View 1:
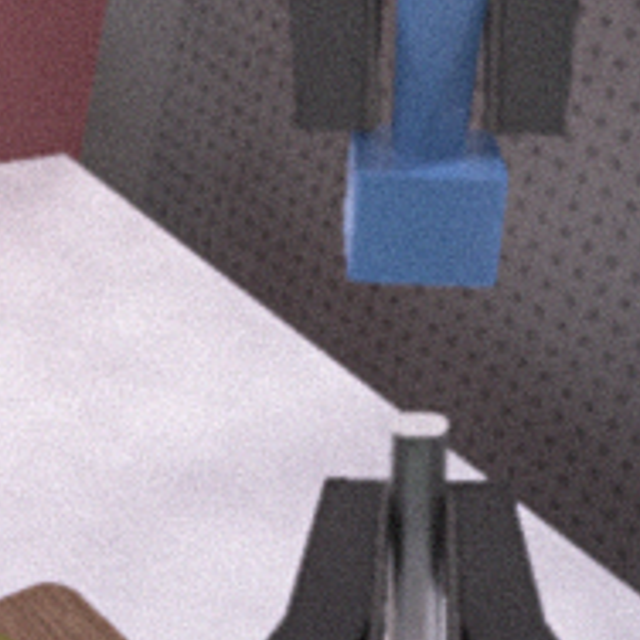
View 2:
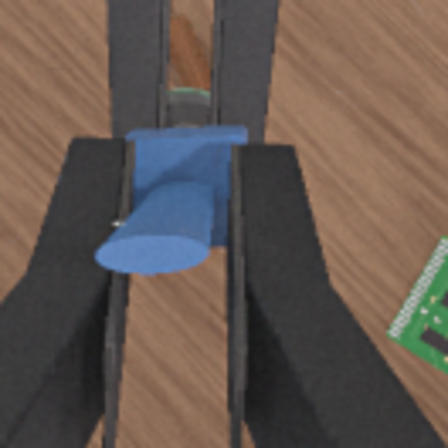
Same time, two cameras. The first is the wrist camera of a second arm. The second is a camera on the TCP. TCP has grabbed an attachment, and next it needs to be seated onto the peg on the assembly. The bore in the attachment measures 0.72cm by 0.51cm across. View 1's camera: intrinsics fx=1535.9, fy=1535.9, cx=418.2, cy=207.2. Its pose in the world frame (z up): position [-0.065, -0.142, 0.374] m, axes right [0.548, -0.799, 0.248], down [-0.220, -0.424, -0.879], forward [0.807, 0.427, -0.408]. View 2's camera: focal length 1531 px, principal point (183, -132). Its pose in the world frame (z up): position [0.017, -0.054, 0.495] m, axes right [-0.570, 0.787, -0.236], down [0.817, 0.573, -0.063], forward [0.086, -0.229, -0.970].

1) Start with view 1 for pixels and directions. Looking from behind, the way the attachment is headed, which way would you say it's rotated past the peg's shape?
Counterclockwise.
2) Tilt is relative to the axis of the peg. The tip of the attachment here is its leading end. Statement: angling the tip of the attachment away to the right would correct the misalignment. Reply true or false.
true
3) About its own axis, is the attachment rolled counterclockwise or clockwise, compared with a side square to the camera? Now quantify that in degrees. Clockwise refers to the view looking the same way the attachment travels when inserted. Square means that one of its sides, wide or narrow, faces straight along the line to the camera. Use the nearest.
Counterclockwise, 7°
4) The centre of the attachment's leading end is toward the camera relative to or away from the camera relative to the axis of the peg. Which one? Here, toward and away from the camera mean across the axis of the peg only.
Toward
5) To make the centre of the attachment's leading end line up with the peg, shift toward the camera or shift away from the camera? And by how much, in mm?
Away, 1.6 mm
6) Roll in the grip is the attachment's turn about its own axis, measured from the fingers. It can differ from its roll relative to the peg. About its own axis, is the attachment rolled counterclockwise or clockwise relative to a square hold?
Counterclockwise
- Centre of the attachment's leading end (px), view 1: (417, 256)
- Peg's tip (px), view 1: (418, 424)
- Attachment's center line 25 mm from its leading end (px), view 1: (439, 32)
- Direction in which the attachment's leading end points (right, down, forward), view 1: [-0.09, 0.90, 0.43]
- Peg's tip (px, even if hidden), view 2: (186, 170)
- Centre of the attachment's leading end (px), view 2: (190, 179)
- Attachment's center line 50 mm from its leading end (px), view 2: (154, 249)
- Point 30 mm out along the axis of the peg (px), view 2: (186, 200)
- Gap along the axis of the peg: 22.3 mm
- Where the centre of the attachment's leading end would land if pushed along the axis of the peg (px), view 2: (190, 159)
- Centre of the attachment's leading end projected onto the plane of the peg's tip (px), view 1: (414, 432)
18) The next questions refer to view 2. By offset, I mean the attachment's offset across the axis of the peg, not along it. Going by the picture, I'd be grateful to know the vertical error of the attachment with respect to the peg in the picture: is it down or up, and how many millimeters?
Up, 1.6 mm
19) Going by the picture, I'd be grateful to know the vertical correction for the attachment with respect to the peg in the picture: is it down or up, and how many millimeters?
Down, 1.6 mm
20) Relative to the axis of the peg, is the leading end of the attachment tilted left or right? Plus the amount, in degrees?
Right, 4°
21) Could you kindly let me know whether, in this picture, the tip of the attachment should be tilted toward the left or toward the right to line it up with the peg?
The tip should be tilted toward the left.
